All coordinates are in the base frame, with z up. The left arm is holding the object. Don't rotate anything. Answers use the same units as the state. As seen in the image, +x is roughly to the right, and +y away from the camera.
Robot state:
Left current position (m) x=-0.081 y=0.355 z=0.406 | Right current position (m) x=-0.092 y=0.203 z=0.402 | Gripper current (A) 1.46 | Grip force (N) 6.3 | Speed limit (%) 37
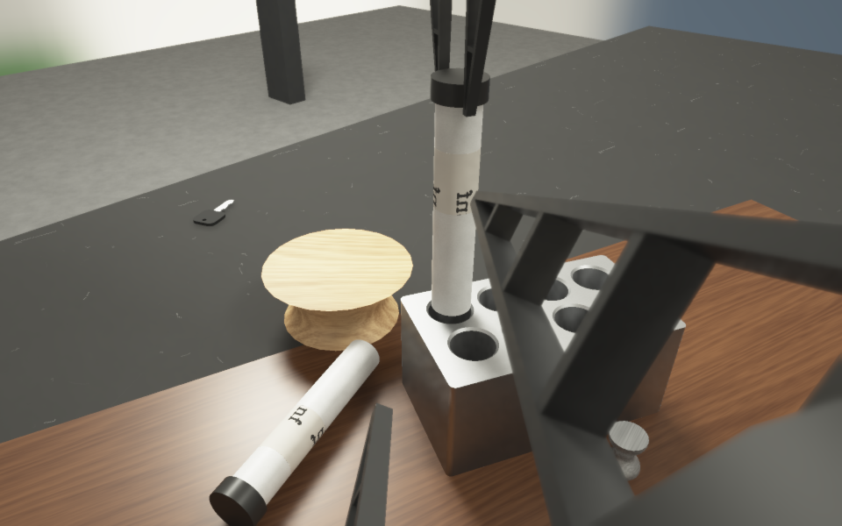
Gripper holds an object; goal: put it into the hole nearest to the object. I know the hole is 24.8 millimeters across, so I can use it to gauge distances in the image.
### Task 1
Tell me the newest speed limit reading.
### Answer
37%
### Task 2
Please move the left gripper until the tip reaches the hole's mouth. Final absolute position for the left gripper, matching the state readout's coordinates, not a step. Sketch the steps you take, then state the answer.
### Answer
Now at x=-0.081 y=0.355 z=0.406
Move by x=-0.001 y=0.000 z=-0.003
x: -0.081 - 0.001 = -0.082
y: 0.355 + 0.000 = 0.355
z: 0.406 - 0.003 = 0.403
Final answer: x=-0.082 y=0.355 z=0.403
